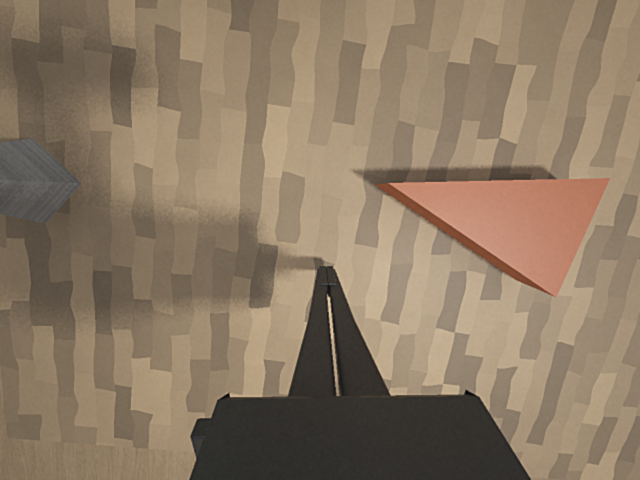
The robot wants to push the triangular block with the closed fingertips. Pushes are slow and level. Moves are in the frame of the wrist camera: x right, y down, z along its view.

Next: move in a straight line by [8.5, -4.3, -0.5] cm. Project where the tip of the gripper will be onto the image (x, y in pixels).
[450, 209]

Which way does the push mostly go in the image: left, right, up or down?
right

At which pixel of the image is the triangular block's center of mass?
[500, 219]

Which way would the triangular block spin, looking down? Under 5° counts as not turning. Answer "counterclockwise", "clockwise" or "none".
clockwise

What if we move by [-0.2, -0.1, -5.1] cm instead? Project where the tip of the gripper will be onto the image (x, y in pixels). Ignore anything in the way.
[325, 280]

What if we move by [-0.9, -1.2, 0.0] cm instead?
[312, 254]

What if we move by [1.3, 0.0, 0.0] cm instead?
[344, 271]
